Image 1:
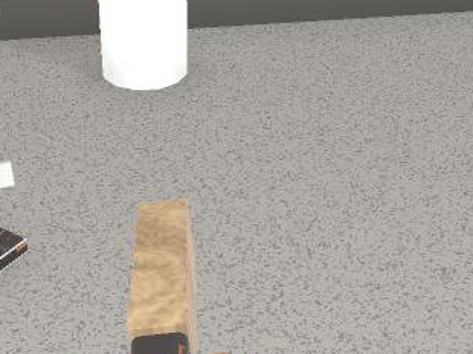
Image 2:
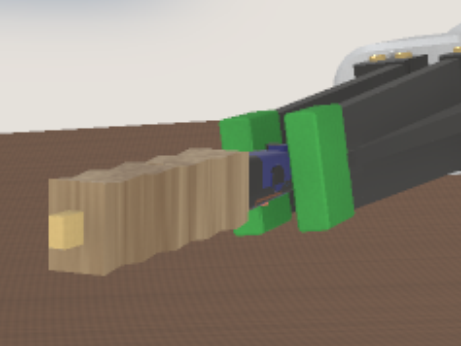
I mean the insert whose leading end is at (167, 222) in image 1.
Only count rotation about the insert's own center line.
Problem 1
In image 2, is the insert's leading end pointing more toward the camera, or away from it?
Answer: Toward

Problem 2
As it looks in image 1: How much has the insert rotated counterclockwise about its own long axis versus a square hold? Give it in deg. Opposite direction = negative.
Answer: 8.0

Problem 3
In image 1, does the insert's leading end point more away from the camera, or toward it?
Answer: Away

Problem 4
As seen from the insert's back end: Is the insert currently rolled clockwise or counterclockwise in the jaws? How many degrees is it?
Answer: 8.0° counterclockwise
